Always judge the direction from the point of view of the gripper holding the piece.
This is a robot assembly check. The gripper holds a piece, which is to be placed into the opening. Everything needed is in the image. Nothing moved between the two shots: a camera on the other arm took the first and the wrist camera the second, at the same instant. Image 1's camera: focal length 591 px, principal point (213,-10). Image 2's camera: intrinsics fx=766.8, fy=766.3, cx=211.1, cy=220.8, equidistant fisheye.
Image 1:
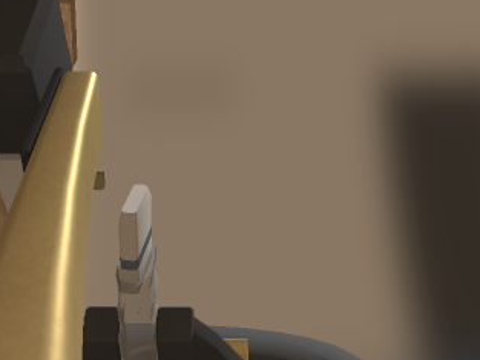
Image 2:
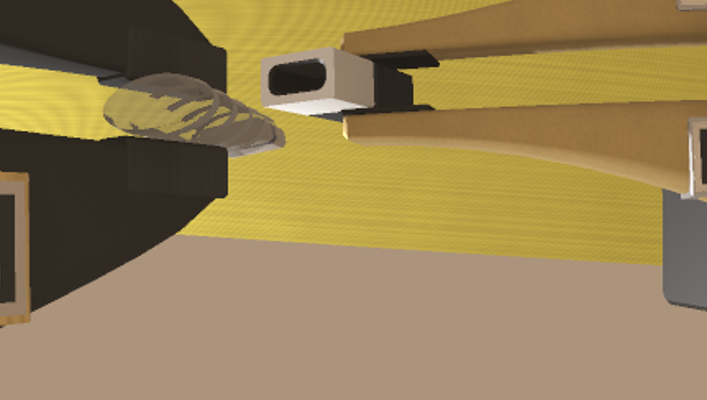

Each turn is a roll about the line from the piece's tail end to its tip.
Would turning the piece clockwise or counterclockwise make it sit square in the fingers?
clockwise

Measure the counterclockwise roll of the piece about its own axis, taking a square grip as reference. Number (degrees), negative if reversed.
10
